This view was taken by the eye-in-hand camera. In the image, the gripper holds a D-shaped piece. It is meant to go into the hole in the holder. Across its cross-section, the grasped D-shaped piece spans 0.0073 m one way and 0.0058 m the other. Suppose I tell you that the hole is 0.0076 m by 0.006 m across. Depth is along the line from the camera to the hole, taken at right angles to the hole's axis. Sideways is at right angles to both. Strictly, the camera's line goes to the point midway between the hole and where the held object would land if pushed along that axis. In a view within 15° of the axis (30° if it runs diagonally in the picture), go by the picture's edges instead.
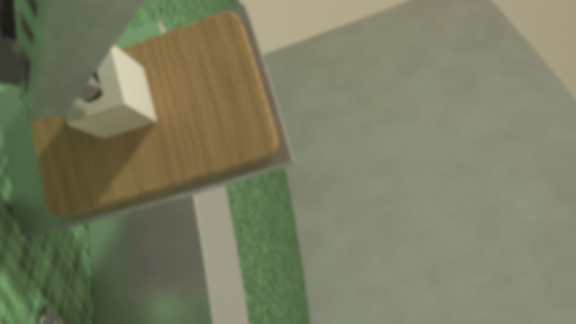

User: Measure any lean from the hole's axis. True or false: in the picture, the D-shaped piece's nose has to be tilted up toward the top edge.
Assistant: False
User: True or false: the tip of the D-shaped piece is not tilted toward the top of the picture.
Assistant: False
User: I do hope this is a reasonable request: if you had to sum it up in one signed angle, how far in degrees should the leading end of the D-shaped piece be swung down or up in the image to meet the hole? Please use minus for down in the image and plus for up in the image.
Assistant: -5°
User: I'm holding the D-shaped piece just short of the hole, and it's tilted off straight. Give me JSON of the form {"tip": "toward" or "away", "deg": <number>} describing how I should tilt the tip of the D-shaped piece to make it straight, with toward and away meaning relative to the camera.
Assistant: {"tip": "toward", "deg": 5}
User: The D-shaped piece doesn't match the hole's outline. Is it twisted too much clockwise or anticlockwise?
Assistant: anticlockwise
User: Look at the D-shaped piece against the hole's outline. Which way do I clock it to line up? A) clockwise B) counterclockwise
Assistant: A
